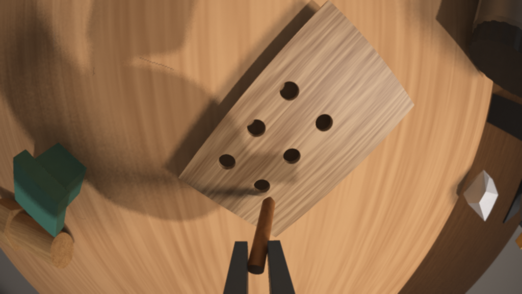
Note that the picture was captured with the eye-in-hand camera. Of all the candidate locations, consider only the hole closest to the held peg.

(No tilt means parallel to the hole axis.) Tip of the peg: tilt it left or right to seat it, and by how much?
Left by 10°
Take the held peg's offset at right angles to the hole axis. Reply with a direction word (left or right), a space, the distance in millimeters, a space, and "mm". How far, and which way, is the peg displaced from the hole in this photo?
right 3.1 mm
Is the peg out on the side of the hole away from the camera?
Yes
